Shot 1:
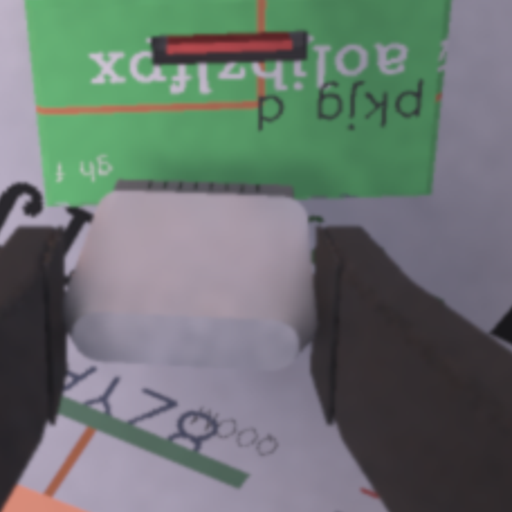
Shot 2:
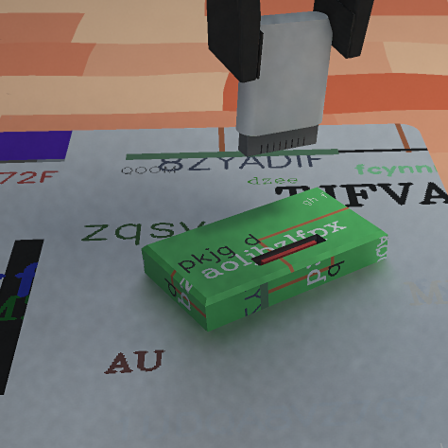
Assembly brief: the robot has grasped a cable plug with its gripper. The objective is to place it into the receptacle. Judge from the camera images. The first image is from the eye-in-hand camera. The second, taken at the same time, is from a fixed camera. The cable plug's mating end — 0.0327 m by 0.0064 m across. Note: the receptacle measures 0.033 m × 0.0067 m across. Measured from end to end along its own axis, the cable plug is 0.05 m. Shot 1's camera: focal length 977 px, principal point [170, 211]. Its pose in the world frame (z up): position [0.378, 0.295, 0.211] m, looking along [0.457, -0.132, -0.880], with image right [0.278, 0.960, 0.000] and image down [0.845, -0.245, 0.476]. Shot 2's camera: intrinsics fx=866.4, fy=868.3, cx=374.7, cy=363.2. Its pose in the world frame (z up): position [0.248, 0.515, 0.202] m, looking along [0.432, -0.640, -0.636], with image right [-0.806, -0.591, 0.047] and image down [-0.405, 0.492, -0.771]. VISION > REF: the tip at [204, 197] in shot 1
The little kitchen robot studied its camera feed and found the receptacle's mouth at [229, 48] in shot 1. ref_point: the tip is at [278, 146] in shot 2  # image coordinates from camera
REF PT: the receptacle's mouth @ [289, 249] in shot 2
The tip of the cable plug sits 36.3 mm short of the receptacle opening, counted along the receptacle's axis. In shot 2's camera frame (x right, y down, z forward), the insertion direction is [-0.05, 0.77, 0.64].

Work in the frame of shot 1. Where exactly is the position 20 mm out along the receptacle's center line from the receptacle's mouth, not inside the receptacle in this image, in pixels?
[235, 82]
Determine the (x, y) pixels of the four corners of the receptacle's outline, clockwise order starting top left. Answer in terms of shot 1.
[150, 35], [308, 30], [307, 60], [151, 65]
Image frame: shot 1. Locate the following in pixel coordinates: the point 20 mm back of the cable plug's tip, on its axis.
[197, 245]
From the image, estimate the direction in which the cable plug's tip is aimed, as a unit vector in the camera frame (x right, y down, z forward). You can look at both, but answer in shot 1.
[0.09, -0.42, 0.91]
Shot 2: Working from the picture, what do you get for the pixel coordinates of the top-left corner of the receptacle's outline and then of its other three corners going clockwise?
[250, 258], [317, 233], [326, 240], [259, 266]
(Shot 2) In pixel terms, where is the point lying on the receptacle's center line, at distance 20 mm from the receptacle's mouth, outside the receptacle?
[288, 205]
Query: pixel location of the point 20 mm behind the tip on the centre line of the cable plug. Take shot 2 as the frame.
[282, 97]
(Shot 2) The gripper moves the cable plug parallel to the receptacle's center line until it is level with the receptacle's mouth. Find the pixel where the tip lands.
[280, 227]
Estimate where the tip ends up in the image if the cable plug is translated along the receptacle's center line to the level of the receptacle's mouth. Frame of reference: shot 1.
[199, 120]
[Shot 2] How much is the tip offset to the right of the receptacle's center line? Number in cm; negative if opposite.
-0.35
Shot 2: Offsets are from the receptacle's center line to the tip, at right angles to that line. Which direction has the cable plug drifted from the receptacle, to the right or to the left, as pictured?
It has drifted to the left.
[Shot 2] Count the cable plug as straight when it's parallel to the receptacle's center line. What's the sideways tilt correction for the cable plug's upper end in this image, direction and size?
Left, 6°
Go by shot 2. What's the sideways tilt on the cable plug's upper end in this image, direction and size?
Right, 6°
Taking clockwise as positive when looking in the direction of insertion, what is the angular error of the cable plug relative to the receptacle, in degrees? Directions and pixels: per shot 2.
2°
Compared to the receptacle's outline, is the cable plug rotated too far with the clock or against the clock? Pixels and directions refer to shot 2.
with
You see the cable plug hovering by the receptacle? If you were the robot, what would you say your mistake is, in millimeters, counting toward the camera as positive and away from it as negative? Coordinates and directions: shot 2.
-17.2 mm
